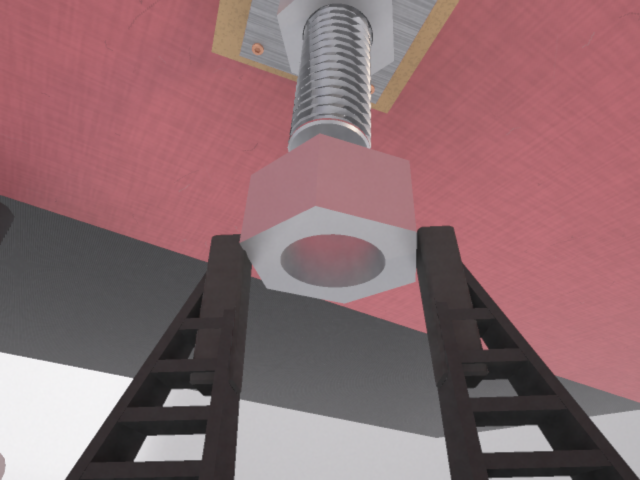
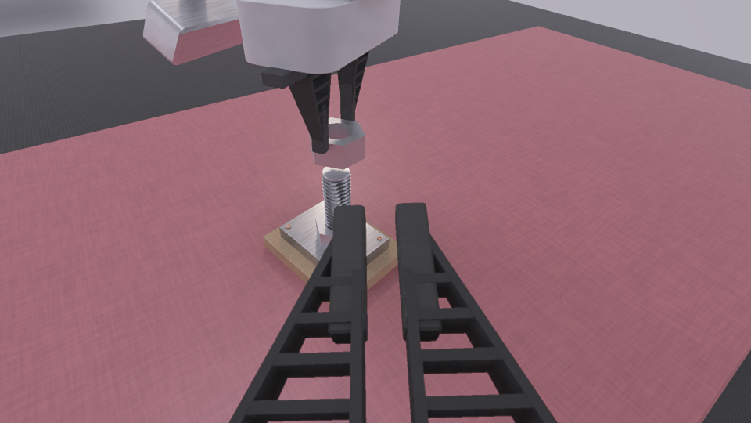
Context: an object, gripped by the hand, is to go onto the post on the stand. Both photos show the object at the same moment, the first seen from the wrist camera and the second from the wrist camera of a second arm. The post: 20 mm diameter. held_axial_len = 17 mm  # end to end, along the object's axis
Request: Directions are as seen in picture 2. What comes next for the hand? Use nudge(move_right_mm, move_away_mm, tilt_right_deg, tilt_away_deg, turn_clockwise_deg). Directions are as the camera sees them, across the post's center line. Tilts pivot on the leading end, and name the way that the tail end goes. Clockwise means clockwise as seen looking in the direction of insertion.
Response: nudge(-1.2, -1.5, -1, -1, 0)
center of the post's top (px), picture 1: [328, 153]
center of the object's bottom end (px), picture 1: [334, 196]
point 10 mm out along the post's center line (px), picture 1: [326, 186]
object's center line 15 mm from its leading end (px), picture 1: [332, 254]
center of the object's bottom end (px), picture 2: [337, 154]
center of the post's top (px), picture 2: [336, 171]
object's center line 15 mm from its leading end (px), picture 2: [336, 133]
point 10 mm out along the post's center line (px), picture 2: [335, 158]
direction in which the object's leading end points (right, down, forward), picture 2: [-0.03, 0.76, 0.65]
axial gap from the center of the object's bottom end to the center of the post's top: 12.3 mm
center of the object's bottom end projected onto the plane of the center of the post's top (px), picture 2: [337, 169]
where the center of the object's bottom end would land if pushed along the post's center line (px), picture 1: [336, 155]
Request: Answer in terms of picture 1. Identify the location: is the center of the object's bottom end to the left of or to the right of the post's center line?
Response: right
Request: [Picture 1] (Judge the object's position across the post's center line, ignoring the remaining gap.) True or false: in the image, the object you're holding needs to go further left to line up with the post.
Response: True
